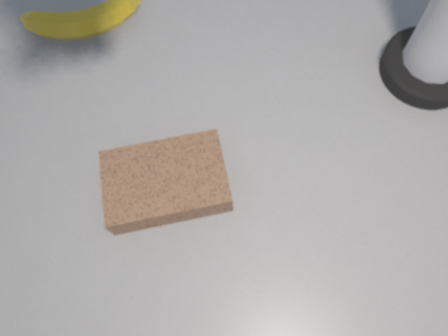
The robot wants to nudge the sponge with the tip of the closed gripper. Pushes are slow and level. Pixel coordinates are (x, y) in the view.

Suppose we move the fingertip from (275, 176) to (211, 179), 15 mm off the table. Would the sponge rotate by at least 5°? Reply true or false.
false
